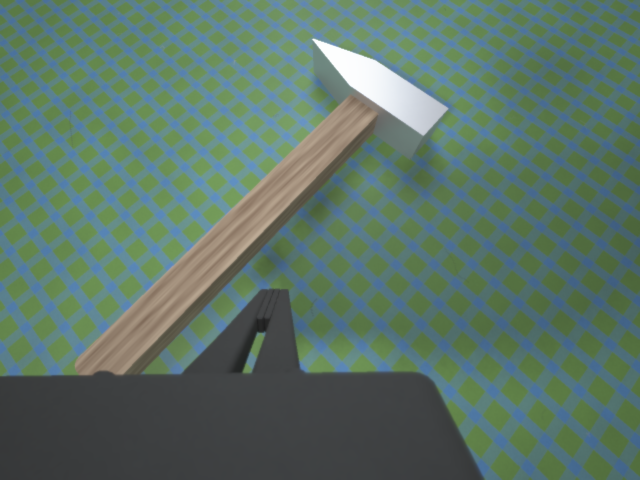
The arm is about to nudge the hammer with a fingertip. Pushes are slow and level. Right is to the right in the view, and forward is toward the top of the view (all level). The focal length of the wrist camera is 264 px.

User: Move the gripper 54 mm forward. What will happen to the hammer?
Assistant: It slides, and turns clockwise by about 15° (seen from above).

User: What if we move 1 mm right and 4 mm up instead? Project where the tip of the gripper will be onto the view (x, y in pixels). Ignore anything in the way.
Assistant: [275, 294]
